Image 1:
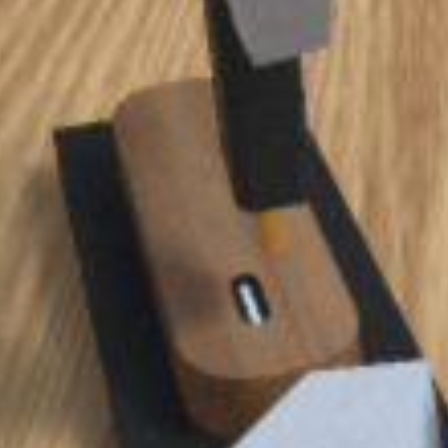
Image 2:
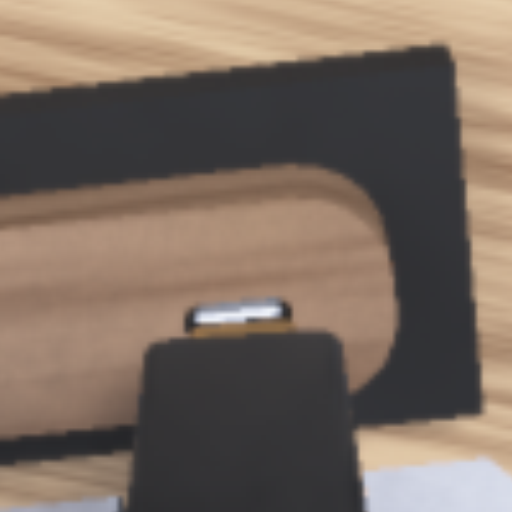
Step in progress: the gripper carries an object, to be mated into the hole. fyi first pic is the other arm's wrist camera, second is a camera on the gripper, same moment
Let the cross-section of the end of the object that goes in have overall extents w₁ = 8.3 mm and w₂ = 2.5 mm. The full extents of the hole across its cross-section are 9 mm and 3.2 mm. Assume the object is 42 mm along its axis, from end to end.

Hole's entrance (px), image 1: (250, 298)
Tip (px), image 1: (271, 228)
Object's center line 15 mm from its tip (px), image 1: (258, 104)
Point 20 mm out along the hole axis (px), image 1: (234, 136)
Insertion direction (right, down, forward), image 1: [0.00, 0.87, 0.49]
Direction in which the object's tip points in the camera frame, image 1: [0.01, 0.86, 0.52]
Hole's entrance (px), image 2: (237, 319)
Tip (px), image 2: (244, 335)
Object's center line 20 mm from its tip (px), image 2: (246, 472)
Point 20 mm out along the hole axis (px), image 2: (230, 439)
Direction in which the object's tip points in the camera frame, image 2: [-0.03, -0.36, 0.93]
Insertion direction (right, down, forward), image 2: [0.00, -0.35, 0.94]
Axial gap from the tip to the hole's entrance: 9.0 mm
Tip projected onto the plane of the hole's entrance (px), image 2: (246, 288)
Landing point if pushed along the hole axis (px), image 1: (277, 298)

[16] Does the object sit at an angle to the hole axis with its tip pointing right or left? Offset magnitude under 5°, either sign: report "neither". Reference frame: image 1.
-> neither

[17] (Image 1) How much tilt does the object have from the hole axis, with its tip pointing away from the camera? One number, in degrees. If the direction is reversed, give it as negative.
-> 2

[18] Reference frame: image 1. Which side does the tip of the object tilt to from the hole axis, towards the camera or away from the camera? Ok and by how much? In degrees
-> Away, 2°

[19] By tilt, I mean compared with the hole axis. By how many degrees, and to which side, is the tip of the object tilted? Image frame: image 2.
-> 2° to the left

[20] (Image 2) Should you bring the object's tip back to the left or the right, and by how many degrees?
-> The right, 2°
